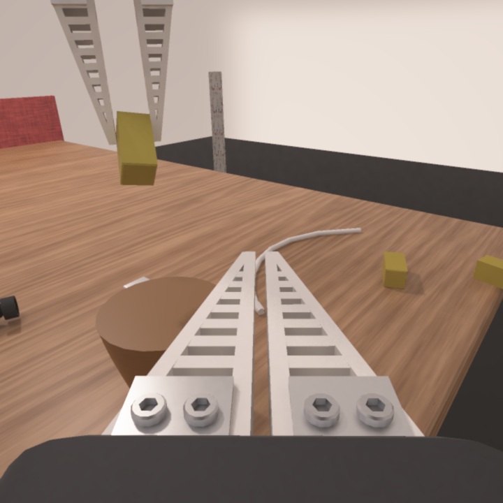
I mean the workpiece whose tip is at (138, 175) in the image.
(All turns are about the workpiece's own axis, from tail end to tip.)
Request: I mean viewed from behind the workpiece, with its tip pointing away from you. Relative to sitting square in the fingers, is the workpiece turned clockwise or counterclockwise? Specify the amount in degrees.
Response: counterclockwise, 10 degrees
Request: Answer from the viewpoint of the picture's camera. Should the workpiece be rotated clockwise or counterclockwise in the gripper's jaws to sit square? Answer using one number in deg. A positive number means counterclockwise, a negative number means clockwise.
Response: 10
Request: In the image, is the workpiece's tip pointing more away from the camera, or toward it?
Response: toward
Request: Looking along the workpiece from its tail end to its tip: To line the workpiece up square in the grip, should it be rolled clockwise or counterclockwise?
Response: clockwise
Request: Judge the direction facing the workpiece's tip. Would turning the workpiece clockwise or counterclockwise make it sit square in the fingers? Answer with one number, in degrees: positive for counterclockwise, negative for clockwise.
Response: 10
